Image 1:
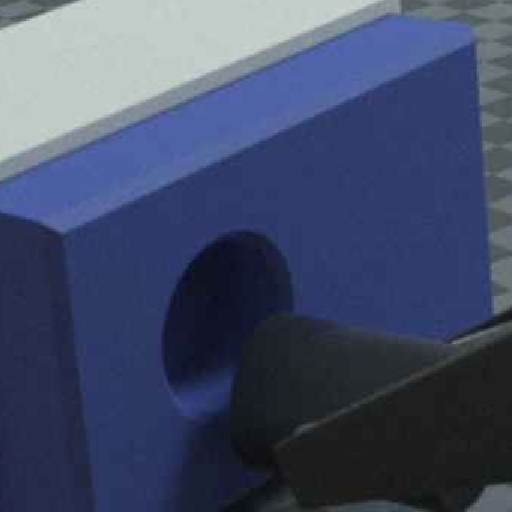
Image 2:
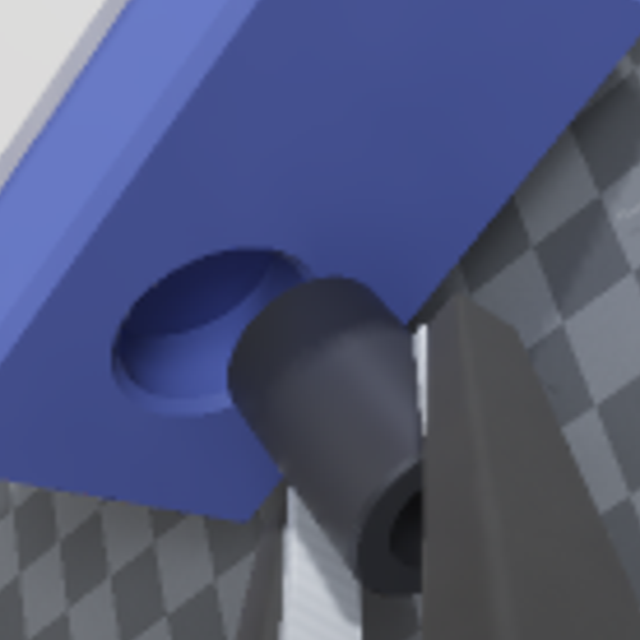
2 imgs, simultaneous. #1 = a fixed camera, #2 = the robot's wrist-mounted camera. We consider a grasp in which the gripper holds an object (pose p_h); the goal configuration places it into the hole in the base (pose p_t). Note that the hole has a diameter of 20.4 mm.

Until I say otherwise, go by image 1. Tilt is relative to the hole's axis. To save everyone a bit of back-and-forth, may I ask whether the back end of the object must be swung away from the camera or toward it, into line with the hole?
Toward
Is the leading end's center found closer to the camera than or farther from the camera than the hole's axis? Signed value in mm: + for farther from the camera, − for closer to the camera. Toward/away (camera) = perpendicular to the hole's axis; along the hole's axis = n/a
6.9
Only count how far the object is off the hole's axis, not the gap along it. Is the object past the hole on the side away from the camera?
Yes
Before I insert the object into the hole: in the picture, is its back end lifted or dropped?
Lifted
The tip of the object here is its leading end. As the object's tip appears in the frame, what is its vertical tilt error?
Tip tilted down
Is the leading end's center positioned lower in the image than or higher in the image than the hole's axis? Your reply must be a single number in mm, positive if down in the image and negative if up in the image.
5.6
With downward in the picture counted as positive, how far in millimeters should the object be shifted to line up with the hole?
-5.6 mm
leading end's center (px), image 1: [272, 391]
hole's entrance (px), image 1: [229, 327]
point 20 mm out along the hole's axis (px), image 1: [365, 366]
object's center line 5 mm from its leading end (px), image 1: [309, 399]
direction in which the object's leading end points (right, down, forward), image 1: [-0.84, -0.08, 0.54]
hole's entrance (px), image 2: [219, 334]
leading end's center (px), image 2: [308, 353]
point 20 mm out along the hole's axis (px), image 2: [292, 484]
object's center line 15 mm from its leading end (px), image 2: [381, 444]
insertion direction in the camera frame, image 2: [-0.37, -0.56, 0.74]
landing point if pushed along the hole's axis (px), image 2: [296, 331]
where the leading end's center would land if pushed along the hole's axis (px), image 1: [252, 385]
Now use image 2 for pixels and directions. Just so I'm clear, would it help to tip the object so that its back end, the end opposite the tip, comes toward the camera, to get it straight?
No
